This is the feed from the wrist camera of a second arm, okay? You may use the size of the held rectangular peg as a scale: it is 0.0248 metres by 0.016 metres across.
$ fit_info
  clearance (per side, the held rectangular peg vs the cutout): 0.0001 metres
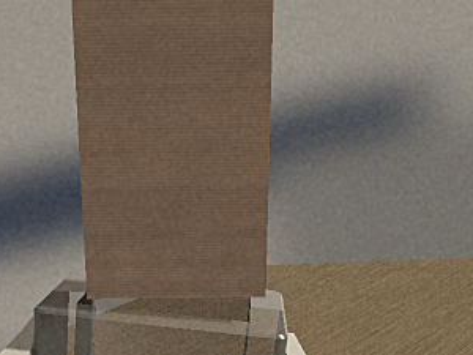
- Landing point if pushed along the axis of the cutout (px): (175, 303)
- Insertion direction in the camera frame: [-0.08, 0.94, 0.34]
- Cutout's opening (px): (168, 299)
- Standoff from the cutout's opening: 3 mm
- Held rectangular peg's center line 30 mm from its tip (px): (174, 68)
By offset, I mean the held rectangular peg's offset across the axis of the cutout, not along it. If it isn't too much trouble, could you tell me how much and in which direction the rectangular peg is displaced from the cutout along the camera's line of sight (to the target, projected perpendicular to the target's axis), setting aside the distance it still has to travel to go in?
2 mm toward the camera
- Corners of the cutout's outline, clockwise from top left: (97, 278), (250, 295), (250, 322), (76, 303)
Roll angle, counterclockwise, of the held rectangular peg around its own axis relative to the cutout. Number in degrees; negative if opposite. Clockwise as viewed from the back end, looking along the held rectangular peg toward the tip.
4
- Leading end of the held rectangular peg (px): (177, 285)
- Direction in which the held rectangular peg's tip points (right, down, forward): [0.01, 0.94, 0.33]
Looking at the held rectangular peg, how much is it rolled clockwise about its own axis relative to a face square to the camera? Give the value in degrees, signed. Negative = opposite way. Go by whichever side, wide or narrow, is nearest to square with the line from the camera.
1
